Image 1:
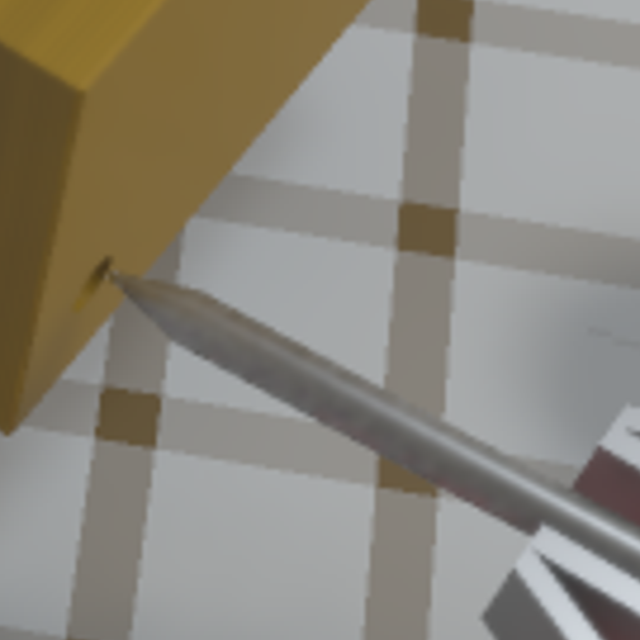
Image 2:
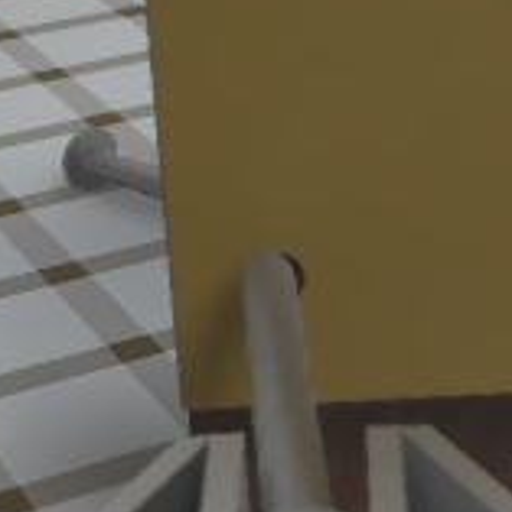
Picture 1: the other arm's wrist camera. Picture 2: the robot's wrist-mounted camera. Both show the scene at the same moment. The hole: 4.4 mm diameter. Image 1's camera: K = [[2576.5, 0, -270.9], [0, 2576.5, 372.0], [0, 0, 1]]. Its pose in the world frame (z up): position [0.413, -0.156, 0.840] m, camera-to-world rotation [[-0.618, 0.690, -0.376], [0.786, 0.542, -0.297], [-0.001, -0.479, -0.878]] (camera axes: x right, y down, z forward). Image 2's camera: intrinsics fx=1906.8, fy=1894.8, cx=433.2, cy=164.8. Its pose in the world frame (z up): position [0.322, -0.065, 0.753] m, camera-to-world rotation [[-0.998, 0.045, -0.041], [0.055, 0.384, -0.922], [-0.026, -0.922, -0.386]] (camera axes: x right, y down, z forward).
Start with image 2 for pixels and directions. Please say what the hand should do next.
Swing the grasped pin's tail end 5 degrees left, pivoting on its tip. Move the grasped pin 1.1 mm right and 3.4 mm away from the camera. Then guide it straight in.
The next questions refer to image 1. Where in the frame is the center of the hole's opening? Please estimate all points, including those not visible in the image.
(92, 284)
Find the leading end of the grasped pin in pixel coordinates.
(109, 274)
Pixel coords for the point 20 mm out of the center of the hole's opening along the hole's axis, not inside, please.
(348, 449)
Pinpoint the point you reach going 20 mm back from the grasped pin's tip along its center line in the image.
(385, 423)
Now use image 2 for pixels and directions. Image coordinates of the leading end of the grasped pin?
(262, 244)
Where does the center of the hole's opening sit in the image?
(275, 279)
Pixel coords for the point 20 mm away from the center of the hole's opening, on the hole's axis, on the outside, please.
(268, 417)
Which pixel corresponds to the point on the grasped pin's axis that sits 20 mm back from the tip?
(279, 376)
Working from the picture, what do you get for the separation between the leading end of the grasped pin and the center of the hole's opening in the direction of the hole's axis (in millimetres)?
1.3
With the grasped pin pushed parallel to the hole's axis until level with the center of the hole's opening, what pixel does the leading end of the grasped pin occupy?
(262, 236)
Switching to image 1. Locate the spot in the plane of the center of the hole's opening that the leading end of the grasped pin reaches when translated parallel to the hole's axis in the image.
(93, 263)
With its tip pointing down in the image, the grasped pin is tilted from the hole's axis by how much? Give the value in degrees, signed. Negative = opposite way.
4
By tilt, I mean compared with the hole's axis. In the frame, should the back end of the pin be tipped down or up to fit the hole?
down
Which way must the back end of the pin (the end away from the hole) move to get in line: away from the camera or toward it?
Toward it
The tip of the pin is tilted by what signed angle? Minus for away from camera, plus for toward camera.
+2°
